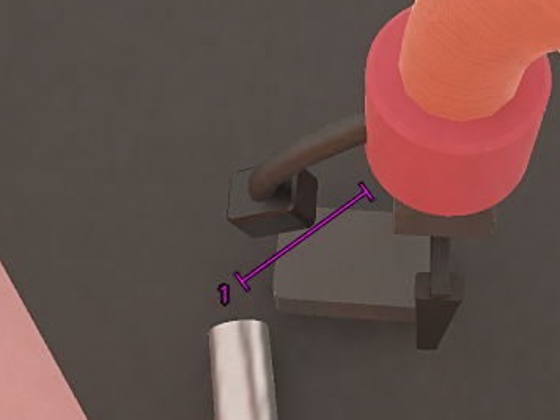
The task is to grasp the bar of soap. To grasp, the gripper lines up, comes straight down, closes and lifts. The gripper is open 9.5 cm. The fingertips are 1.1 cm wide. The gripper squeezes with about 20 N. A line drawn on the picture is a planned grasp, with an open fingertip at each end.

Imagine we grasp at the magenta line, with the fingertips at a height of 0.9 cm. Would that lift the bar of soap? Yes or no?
No
